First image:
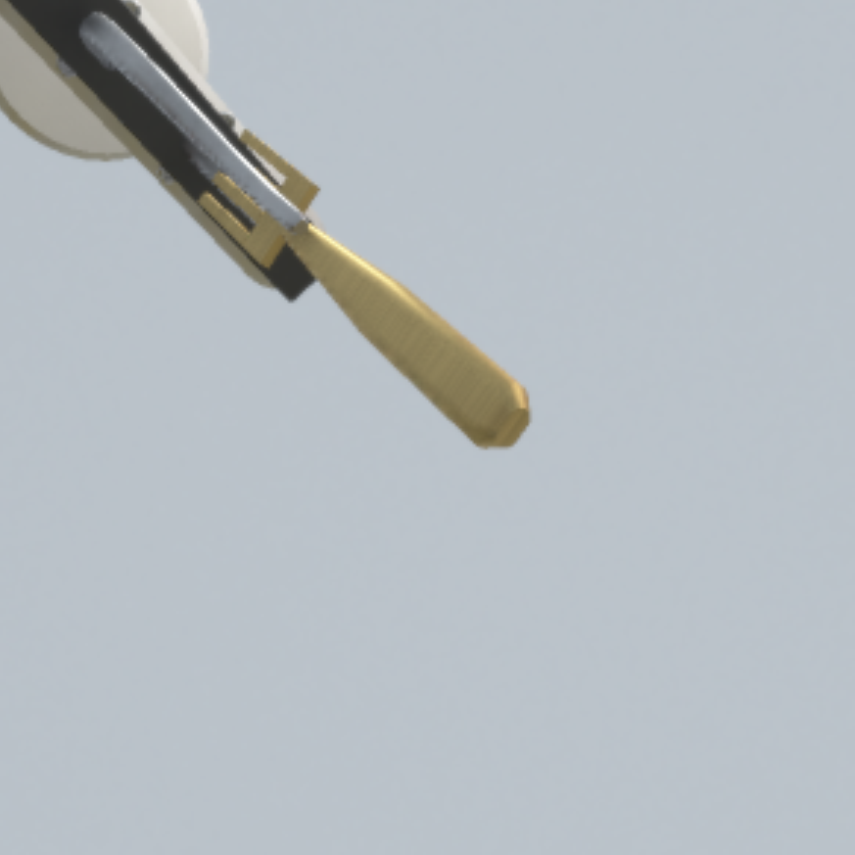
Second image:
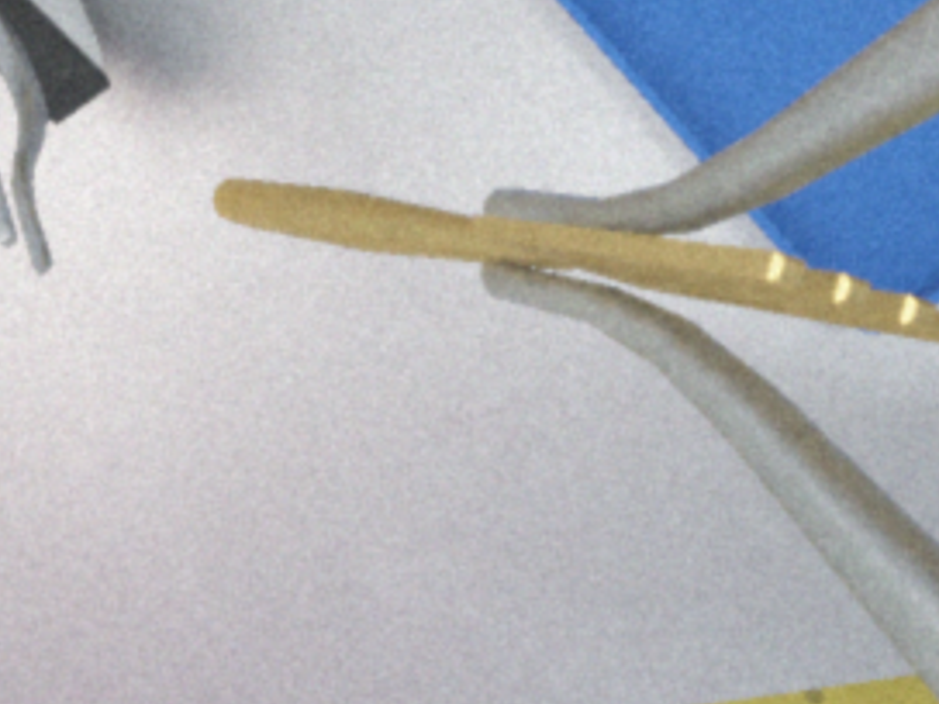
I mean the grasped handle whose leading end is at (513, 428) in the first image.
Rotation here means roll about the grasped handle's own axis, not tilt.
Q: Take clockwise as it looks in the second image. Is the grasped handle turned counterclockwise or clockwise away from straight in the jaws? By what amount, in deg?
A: Clockwise, 15°
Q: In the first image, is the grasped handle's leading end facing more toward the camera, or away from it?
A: Toward
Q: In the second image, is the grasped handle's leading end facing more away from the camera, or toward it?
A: Away
